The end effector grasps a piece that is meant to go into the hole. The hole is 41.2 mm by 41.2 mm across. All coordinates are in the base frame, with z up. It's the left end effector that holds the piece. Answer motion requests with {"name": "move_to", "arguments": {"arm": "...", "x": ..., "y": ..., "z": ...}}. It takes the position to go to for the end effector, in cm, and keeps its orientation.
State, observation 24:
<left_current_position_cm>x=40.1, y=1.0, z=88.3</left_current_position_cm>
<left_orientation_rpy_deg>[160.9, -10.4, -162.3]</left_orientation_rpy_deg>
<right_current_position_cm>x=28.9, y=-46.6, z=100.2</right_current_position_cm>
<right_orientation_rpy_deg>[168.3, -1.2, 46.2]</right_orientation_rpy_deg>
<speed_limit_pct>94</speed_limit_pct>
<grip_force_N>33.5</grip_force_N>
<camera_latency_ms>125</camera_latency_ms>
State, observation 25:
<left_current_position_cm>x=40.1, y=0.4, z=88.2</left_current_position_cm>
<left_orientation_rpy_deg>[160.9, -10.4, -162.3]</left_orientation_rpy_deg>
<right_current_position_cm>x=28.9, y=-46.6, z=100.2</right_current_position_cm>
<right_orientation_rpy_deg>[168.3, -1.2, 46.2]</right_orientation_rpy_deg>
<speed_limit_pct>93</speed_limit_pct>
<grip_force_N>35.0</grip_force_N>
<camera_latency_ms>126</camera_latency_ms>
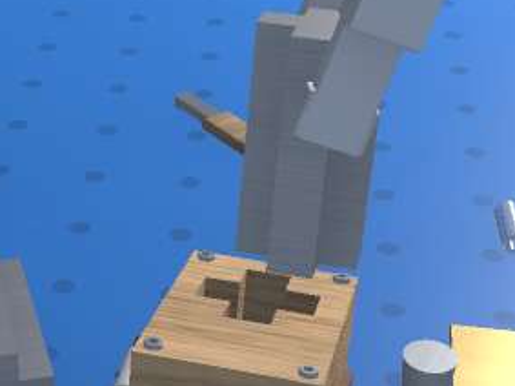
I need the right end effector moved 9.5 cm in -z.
{"name": "move_to", "arguments": {"arm": "right", "x": 28.9, "y": -46.6, "z": 90.7}}
